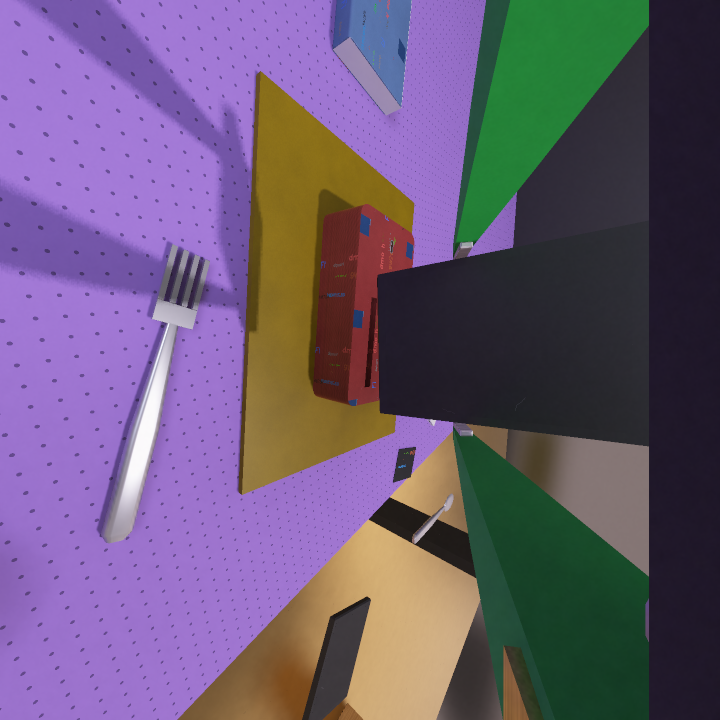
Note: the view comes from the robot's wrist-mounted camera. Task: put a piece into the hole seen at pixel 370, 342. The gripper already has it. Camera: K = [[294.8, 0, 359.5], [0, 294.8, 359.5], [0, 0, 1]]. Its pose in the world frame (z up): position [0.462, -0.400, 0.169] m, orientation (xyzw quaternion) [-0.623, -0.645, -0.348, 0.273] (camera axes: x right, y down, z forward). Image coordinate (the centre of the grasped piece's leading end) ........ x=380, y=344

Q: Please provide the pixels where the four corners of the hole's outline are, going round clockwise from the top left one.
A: x=371, y=296, x=377, y=298, x=370, y=386, x=364, y=387
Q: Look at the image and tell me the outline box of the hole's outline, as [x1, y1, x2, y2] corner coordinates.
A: [364, 296, 377, 387]
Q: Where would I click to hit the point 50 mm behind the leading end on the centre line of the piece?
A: x=489, y=340
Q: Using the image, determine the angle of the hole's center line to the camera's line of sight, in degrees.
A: 54°
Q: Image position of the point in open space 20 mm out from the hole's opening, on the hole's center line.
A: x=393, y=344
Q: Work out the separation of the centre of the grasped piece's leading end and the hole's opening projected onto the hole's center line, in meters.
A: 0.0484 m
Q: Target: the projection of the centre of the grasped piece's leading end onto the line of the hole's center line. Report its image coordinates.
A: x=431, y=348
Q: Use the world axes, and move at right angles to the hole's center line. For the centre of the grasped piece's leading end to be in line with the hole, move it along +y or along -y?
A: +y
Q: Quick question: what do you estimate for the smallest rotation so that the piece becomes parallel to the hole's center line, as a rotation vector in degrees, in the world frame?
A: [2, 6, 0]
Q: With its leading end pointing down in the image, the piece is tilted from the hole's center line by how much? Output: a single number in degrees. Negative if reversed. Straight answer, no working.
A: 6
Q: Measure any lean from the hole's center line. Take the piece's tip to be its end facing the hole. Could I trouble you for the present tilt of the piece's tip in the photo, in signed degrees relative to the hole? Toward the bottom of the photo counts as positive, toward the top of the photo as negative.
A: +6°
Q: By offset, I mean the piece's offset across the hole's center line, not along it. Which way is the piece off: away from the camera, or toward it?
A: toward
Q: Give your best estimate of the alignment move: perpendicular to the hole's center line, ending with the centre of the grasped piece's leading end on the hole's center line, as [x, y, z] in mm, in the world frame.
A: [1.2, 59.1, 0.0]
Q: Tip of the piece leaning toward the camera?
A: Yes
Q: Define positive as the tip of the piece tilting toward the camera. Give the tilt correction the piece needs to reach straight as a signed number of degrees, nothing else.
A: -2
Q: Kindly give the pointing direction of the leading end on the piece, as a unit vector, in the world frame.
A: [0.11, -0.04, -0.99]
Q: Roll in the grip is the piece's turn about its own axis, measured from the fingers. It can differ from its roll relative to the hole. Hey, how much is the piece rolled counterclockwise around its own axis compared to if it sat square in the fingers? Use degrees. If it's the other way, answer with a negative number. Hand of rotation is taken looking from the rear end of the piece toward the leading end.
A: 2
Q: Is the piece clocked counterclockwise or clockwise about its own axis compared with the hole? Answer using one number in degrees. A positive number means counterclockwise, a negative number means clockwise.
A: 1
